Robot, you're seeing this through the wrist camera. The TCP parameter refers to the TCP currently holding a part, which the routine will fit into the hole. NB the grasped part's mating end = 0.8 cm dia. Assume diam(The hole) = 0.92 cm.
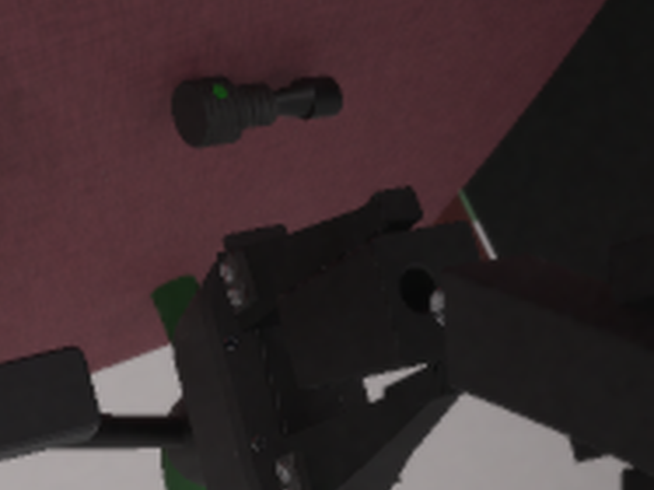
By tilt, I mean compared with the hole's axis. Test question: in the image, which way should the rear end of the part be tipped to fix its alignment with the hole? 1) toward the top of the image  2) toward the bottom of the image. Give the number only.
1

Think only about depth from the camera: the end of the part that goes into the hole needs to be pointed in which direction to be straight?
Toward the camera

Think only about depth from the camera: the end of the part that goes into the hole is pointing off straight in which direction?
Away from the camera
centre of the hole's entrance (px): (420, 288)
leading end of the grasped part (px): (445, 304)
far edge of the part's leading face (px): (460, 298)
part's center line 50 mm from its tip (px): (603, 364)
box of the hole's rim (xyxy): [402, 266, 437, 310]
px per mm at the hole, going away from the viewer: 3.7
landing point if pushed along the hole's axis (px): (422, 312)
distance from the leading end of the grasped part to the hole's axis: 5.1 mm
